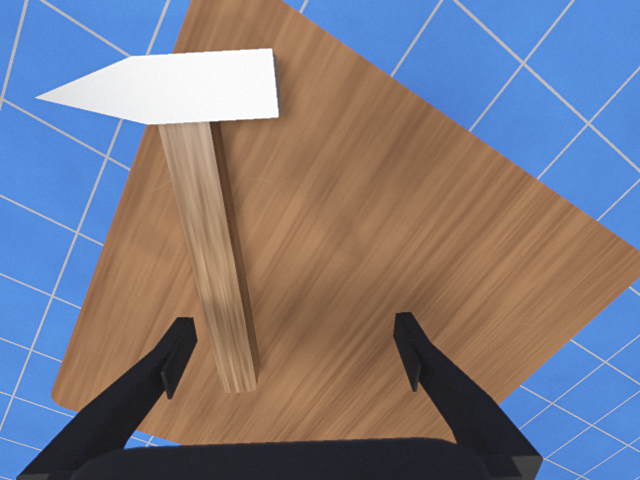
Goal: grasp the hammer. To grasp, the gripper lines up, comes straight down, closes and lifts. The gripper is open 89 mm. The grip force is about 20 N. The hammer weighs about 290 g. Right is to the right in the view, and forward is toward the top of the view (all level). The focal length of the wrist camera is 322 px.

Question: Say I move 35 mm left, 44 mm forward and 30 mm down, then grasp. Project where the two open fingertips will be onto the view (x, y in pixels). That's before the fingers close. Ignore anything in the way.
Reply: (125, 214) and (314, 212)

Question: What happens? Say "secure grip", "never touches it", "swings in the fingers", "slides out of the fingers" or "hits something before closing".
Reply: secure grip

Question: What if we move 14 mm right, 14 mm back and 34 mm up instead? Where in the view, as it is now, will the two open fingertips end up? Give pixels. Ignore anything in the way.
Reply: (210, 419) and (449, 411)

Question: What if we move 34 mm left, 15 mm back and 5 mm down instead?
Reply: (132, 347) and (319, 343)

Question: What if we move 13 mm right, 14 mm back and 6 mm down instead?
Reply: (231, 343) and (413, 338)
